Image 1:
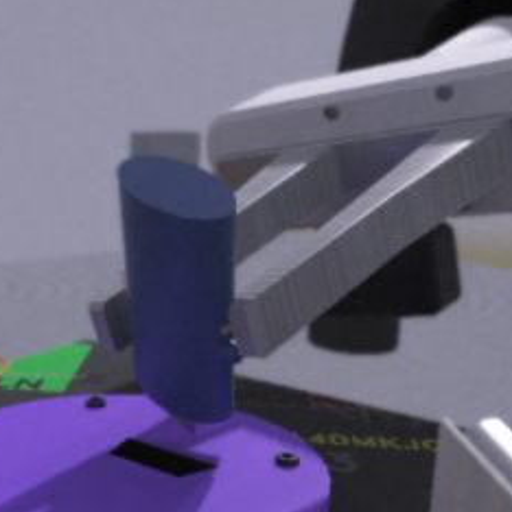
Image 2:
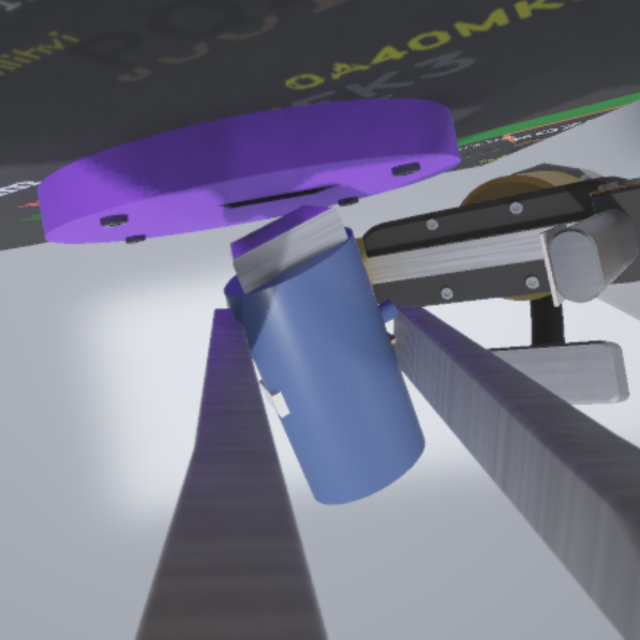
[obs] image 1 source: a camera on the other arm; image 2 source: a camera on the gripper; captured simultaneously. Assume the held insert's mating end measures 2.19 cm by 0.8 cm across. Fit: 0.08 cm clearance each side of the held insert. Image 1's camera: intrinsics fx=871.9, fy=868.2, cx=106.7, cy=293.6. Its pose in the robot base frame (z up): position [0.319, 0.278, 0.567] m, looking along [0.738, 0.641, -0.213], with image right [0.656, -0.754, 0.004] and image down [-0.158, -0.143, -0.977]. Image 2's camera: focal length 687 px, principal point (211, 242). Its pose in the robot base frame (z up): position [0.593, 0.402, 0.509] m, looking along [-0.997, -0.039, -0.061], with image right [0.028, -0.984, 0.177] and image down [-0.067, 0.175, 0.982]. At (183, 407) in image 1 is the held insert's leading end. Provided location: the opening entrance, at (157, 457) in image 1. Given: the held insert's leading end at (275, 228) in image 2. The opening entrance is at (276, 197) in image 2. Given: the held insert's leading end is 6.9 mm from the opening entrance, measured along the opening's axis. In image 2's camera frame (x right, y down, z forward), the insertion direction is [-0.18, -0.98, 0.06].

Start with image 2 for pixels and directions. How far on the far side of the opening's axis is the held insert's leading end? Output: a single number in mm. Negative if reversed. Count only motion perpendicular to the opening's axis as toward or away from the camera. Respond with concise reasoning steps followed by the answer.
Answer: Image 2: tip at (275, 228), opening at (276, 197)
Image 1: tip at (183, 407), opening at (157, 457)
Let g be the gap along the axis, d the offset away from image 2's camera, and s the offset to the right in image 2
s ≈ -1.3 mm
In image 2 it looks 5.4 mm out along the axis: 0.99 g + 0.11 d = 5.4
In image 1 it looks 5.4 mm across the axis (right is positive): -0.49 d + 0.87 s = 5.4
Solving: g = 6.9 mm, d = -13.3 mm
So: -13.3
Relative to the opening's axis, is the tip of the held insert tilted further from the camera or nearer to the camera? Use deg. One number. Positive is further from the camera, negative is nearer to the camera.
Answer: -25
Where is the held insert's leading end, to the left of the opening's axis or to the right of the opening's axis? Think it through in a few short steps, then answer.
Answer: Tip at (275, 228), opening at (276, 197)
Gap along the axis ≈ 6.9 mm
Pushed straight in, it lands at (268, 191)
Its miss has a component of 6.9 px to the left
Scale that way ≈ 5.22 px/mm
Offset = 6.9 / 5.22 = 1.3 mm
So: Left
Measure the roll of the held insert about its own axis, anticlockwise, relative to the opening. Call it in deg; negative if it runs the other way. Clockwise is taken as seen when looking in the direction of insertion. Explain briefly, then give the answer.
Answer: Across its tip, its midline runs from (226, 253) to (322, 203)
Matched to the opening, that would run from (224, 250) to (326, 206)
So it's rolled about 11° clockwise
So: -11
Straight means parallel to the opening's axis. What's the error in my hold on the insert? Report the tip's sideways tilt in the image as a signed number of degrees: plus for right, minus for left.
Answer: -10°
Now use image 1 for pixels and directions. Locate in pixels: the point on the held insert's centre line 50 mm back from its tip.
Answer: (176, 222)
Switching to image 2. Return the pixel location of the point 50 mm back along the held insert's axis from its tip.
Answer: (357, 436)
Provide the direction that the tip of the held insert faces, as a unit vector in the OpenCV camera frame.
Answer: [-0.37, -0.86, -0.35]
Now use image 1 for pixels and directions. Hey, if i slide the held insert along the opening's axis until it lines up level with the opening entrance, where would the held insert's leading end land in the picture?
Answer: (182, 436)
